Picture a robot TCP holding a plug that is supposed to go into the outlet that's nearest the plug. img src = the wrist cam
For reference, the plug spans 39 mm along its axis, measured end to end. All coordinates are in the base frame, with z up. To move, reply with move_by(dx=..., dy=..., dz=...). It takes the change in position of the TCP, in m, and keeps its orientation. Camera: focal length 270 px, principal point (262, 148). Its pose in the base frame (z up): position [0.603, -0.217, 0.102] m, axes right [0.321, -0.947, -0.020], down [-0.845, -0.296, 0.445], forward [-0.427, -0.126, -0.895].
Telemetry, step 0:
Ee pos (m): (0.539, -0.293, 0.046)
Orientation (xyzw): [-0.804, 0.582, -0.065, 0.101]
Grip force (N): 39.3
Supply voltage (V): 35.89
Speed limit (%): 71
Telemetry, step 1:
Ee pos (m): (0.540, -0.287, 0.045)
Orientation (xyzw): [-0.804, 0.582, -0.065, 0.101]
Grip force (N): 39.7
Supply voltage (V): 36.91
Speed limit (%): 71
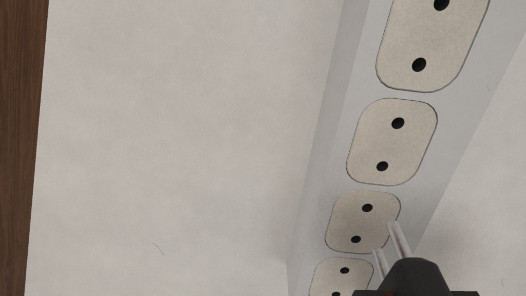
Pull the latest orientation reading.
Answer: [-0.804, 0.582, -0.065, 0.101]

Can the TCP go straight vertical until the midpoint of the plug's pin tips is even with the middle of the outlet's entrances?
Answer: move_by(dx=0.000, dy=0.000, dz=-0.018)
